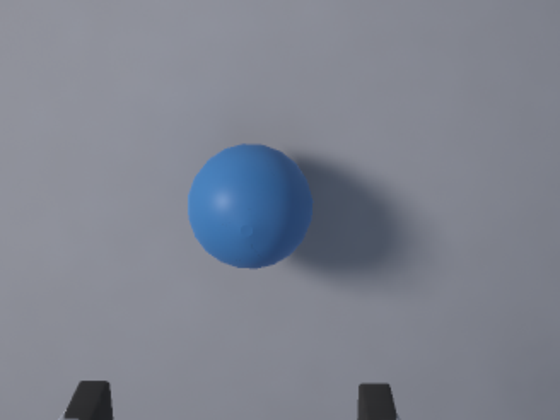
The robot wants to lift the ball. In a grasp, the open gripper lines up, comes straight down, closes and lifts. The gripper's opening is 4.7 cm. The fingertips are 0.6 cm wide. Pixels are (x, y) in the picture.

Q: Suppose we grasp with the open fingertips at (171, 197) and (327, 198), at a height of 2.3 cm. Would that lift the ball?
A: Yes.
